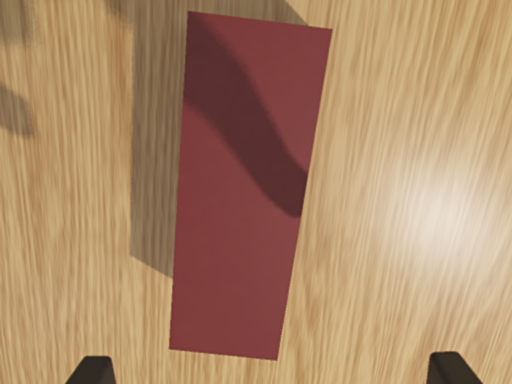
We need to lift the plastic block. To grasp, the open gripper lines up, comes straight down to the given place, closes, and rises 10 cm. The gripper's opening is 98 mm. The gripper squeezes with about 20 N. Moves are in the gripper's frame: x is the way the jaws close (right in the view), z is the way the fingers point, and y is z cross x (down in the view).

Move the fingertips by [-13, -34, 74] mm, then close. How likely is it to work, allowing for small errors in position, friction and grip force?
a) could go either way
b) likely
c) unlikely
b

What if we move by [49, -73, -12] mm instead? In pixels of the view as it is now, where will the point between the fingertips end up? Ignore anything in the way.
[481, 162]

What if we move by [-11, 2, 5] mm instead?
[235, 371]

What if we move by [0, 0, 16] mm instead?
[269, 343]
